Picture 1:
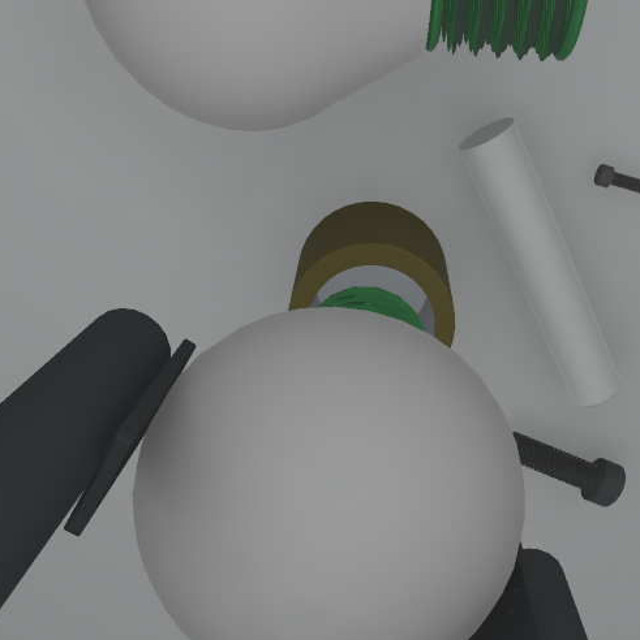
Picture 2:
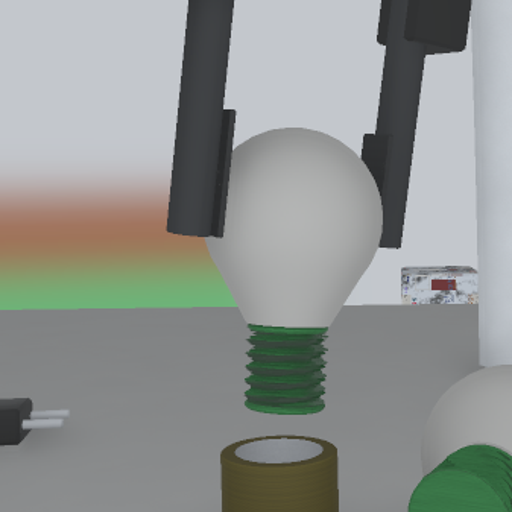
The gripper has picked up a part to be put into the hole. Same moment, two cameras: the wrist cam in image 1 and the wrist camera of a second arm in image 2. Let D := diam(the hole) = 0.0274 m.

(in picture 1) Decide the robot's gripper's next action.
Tilt the part's rear end 4.2 degrees right and 2.4 degrees away from the camera, pivoting on its leading end. Move the part 1 mm right and 2 mm away from the camera. Then push it straight in.
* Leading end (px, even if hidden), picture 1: (365,345)
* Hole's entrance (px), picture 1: (371,326)
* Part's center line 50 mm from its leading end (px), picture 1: (338,471)
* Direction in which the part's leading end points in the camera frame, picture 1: [0.06, -0.54, 0.84]
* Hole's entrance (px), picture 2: (279,450)
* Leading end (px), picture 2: (284,407)
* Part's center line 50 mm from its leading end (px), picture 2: (291,246)
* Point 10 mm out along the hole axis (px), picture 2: (278,418)
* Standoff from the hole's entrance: 13 mm
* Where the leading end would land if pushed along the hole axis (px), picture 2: (285,449)
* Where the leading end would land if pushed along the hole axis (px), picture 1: (366,319)
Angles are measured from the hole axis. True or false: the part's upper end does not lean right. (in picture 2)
false
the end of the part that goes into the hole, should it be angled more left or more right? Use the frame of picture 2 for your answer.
right
